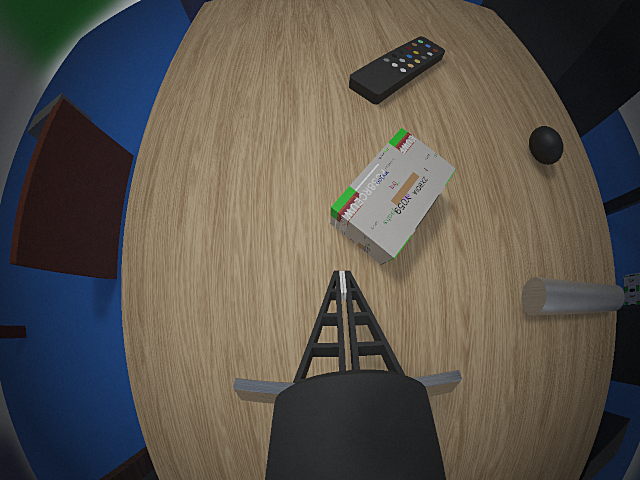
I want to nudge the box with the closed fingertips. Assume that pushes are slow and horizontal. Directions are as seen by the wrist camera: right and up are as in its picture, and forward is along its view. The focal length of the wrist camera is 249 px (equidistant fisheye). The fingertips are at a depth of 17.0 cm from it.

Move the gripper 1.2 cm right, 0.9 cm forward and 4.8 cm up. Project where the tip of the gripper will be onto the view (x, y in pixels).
[356, 207]

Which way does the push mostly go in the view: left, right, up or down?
up

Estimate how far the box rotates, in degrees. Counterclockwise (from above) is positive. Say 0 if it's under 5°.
-13

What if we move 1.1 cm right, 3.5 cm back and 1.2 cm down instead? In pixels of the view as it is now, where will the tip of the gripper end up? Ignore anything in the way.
[365, 304]
